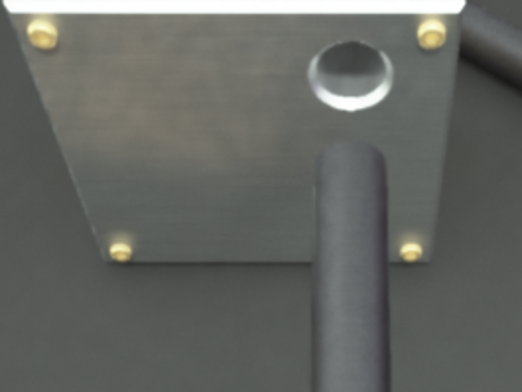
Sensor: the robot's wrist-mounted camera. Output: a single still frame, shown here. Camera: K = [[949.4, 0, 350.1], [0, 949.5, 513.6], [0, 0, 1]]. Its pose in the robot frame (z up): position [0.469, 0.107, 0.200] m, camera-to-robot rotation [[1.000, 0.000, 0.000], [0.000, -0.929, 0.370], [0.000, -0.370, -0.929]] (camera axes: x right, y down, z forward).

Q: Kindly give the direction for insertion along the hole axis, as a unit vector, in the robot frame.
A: [0.00, 1.00, 0.00]
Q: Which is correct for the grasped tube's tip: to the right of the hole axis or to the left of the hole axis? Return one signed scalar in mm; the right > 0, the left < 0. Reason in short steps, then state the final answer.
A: Tip at (350, 167), hole at (350, 76)
Gap along the axis ≈ 21.9 mm
Pushed straight in, it lands at (350, 76)
Its miss has a component of 0.3 px to the left
Scale that way ≈ 5.22 px/mm
Offset = 0.3 / 5.22 = 0.1 mm
Final answer: -0.1
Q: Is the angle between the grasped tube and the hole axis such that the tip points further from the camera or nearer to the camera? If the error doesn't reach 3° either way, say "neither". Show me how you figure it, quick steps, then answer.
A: Tip at (350, 167)
30 mm back along its center line: (350, 306)
If it were straight, that would be at (350, 306)
The difference has a component of 0.0 px nearer to the camera
At about 3.34 px/mm, that's 0.0 / 3.34 = 0.0 mm
Its tail end leans asin(0.0 / 30) = 0° that way
Final answer: neither
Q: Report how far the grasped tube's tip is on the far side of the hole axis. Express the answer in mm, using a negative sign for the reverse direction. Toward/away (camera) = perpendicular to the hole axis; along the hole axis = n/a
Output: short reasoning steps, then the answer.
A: Tip at (350, 167), hole at (350, 76)
Gap along the axis ≈ 21.9 mm
Pushed straight in, it lands at (350, 76)
Its miss has a component of 0.0 px nearer to the camera
Scale that way ≈ 4.16 px/mm
Offset = 0.0 / 4.16 = 0.0 mm
Final answer: 0.0
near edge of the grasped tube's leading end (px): (350, 140)
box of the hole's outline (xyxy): [315, 47, 386, 103]
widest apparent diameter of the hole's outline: 71 px
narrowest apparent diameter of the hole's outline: 57 px
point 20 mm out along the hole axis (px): (350, 158)
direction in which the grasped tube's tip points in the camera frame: [0.00, -0.93, 0.37]
